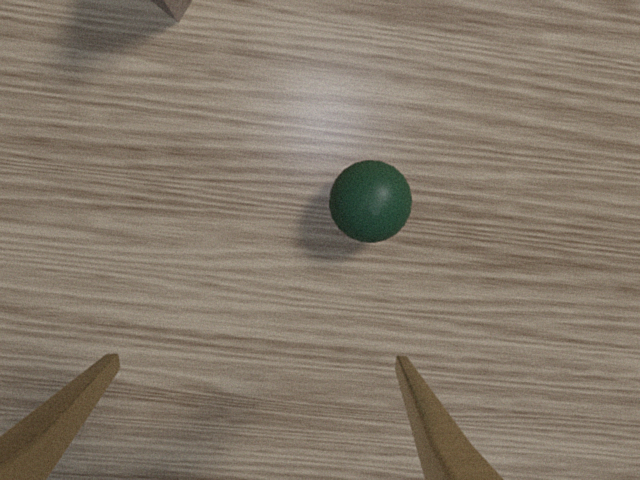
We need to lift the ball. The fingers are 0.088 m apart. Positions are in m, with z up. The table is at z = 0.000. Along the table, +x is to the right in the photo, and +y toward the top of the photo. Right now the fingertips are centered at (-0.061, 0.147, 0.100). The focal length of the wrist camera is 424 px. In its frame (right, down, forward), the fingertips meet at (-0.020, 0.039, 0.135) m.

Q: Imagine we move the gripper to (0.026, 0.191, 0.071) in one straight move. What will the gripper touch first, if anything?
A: Nothing

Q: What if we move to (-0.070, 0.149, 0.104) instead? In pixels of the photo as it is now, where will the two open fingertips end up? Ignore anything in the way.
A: (83, 362) and (369, 364)

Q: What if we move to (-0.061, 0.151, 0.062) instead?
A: (159, 298) and (379, 300)

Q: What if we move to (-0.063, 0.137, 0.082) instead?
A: (137, 355) and (378, 357)
